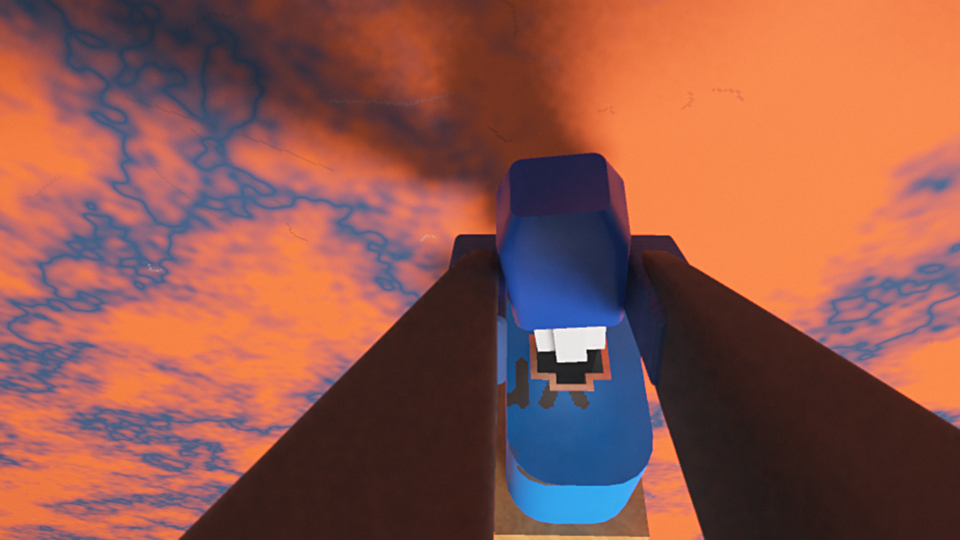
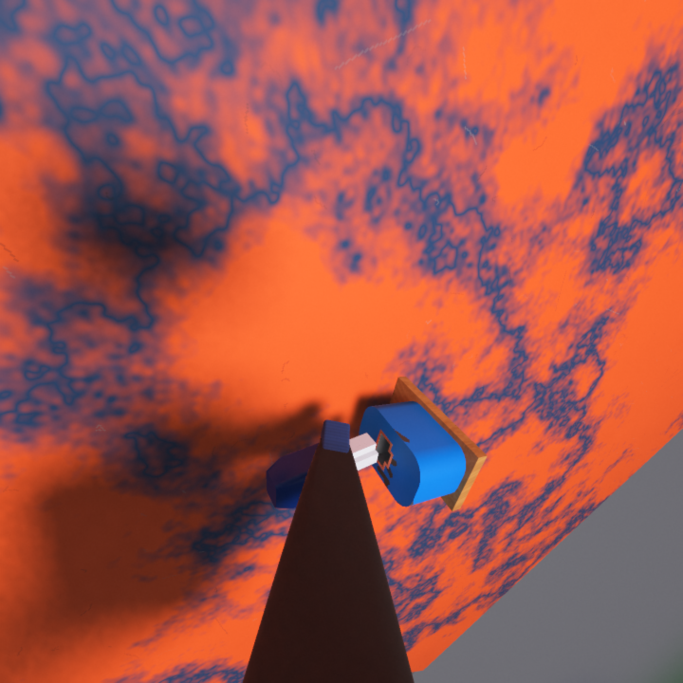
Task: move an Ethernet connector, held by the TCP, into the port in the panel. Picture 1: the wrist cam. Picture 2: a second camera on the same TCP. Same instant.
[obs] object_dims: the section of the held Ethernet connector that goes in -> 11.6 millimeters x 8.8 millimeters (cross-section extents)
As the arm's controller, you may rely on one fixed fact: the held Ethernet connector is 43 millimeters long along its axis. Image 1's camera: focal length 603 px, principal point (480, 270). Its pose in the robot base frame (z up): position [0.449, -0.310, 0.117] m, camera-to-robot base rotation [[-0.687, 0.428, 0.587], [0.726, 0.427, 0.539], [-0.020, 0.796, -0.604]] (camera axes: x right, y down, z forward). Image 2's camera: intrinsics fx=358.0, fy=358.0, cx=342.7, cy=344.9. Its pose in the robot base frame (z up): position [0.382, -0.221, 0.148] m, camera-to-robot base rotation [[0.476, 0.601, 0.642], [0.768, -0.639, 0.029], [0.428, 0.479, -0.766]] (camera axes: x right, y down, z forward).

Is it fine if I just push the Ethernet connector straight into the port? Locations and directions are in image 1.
Not yet. Tilt the Ethernet connector's back end 6° to the right and 8° away from the viewer, pivoting on its leading end. Move the Ethernet connector 0.5 mm to the right and 2.1 mm toward the viewer. Then guide it straight in.

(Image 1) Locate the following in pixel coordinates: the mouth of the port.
(569, 356)

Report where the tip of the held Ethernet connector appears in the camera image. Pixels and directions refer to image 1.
(570, 333)

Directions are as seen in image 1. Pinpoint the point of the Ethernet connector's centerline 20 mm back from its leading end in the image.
(565, 278)

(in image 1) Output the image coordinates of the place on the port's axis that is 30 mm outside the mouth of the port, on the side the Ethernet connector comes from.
(587, 254)

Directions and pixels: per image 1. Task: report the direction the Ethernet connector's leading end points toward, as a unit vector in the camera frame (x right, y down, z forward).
[0.16, 0.51, 0.85]

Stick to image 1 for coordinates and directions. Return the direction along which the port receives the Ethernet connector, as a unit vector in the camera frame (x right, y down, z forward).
[0.03, 0.60, 0.80]

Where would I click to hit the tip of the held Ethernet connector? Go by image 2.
(370, 448)

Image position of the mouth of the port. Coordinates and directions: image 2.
(381, 449)

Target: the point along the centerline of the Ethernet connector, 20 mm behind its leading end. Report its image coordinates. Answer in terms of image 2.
(327, 465)

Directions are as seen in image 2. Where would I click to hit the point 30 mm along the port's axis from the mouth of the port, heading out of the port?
(315, 463)

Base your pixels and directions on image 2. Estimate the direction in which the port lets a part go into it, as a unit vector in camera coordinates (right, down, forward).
[0.88, -0.03, 0.47]

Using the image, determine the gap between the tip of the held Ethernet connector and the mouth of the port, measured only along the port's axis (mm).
4.6 mm

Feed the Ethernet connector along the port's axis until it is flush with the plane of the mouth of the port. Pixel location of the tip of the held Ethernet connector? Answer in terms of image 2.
(379, 446)

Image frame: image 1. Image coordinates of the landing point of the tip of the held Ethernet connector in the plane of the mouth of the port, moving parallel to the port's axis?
(568, 346)
